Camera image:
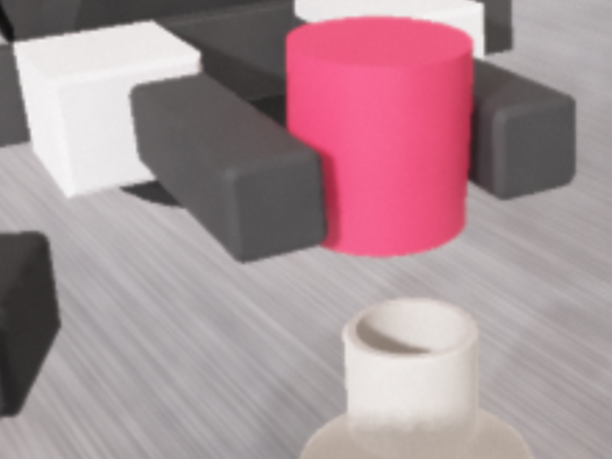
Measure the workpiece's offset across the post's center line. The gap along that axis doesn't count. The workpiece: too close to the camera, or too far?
Too close

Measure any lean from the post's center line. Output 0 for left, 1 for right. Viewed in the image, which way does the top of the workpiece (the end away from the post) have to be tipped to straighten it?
0

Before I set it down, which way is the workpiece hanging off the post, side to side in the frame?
Left
